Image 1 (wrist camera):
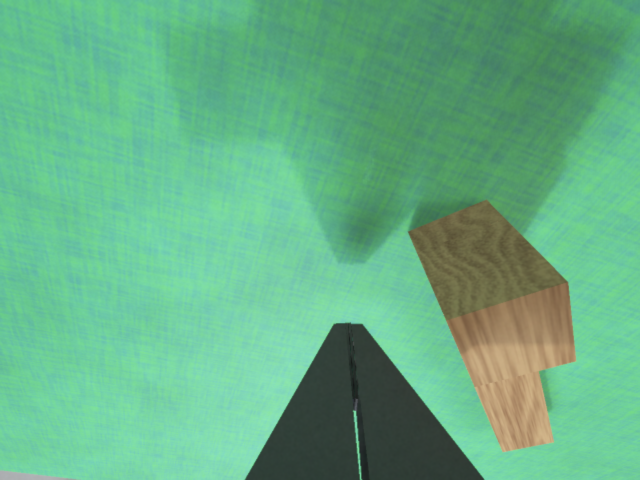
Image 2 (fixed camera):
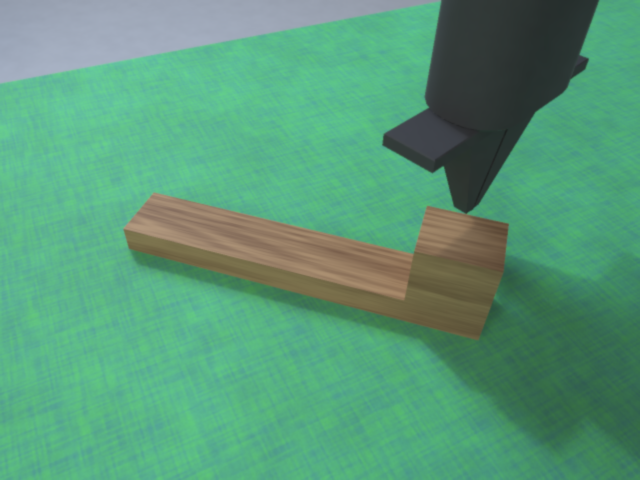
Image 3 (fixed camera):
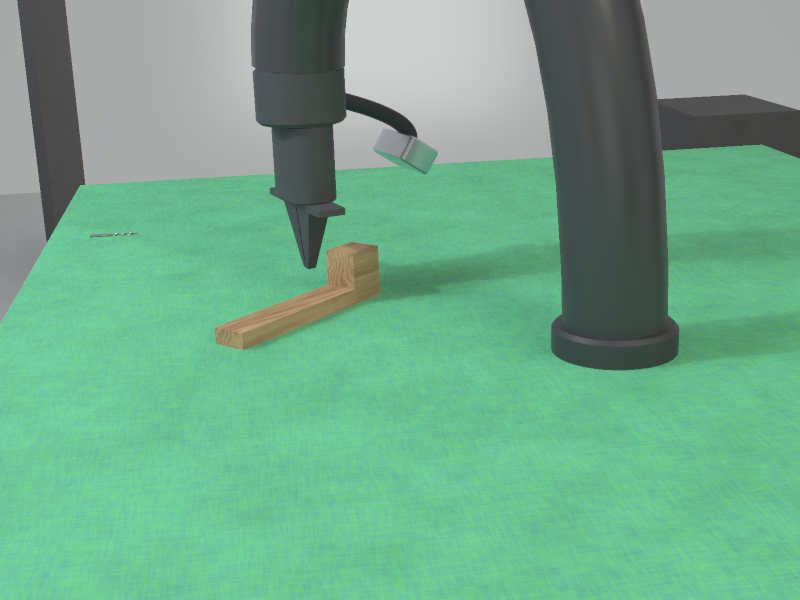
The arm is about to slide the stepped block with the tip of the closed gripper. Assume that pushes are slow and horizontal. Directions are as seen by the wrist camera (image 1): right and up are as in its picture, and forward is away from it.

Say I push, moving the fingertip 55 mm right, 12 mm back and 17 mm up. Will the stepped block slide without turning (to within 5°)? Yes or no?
No

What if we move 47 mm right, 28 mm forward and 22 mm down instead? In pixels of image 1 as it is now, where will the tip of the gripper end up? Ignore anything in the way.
(443, 358)
